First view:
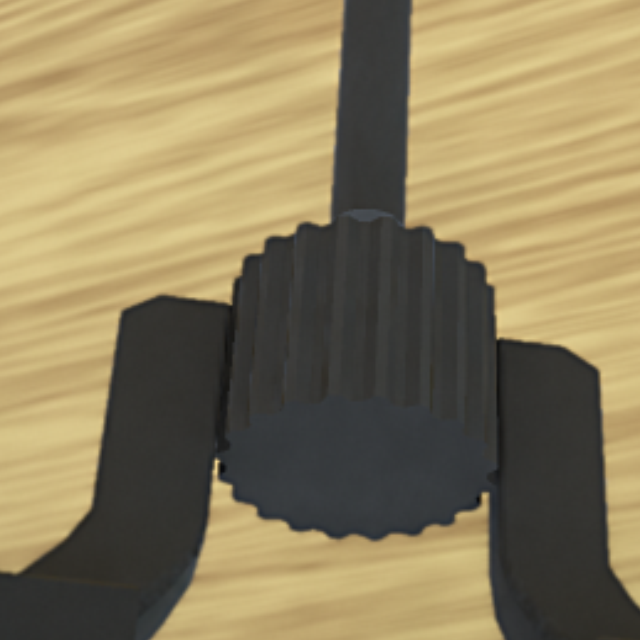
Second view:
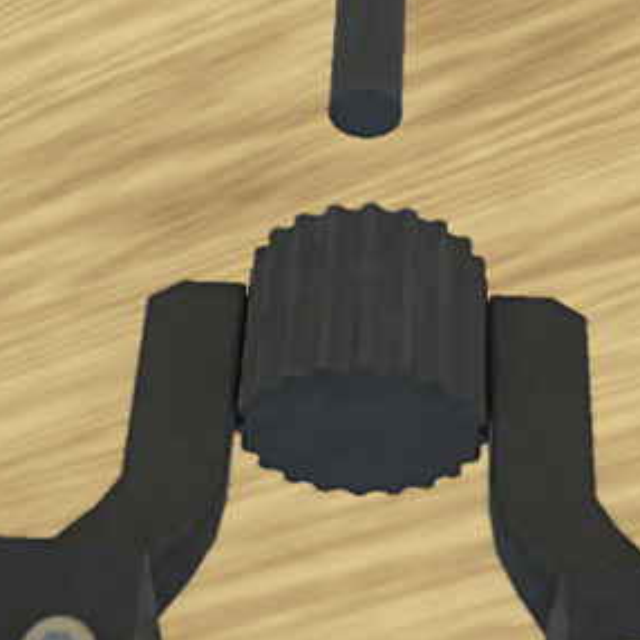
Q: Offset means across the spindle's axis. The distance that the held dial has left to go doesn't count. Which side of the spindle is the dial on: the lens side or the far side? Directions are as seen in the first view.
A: the lens side

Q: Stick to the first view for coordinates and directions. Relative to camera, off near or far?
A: Near
